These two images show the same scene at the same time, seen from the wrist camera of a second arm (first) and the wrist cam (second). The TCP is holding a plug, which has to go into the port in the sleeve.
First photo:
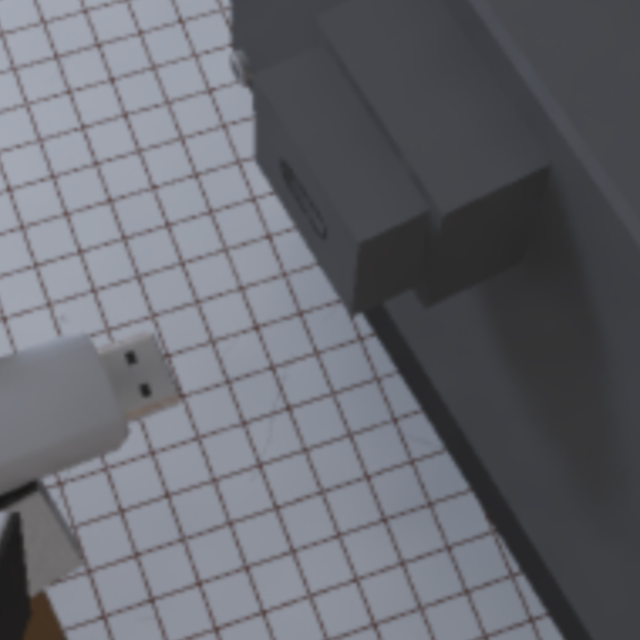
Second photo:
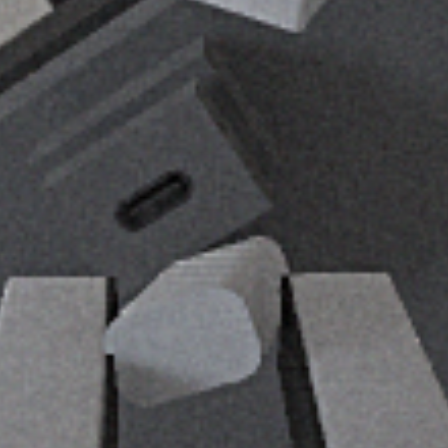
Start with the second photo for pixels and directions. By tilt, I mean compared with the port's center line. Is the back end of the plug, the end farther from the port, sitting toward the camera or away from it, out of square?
Toward the camera
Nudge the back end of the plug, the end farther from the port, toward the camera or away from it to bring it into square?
Away from it
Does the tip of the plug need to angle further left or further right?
Further left
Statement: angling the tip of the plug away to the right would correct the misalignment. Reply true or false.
false
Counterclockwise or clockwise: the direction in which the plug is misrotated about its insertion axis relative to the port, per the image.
clockwise
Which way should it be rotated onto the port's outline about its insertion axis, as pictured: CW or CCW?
CCW
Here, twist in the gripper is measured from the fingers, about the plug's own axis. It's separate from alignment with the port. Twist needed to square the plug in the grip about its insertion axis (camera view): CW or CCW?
CW
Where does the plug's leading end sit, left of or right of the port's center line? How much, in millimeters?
Right, 10 mm
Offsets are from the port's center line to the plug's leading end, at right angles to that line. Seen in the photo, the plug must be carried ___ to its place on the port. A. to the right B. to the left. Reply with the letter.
B
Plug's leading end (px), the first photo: [164, 367]
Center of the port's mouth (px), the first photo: [303, 199]
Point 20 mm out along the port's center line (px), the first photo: [127, 280]
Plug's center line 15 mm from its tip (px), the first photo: [28, 416]
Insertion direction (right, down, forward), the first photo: [0.87, -0.44, 0.21]
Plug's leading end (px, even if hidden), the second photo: [238, 273]
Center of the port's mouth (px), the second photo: [153, 201]
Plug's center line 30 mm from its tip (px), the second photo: [188, 338]
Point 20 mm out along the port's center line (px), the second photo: [141, 260]
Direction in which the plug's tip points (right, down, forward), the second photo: [0.20, -0.15, 0.97]
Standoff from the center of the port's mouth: 20 mm
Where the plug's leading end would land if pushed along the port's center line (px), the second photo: [239, 212]
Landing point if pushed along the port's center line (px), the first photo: [336, 285]
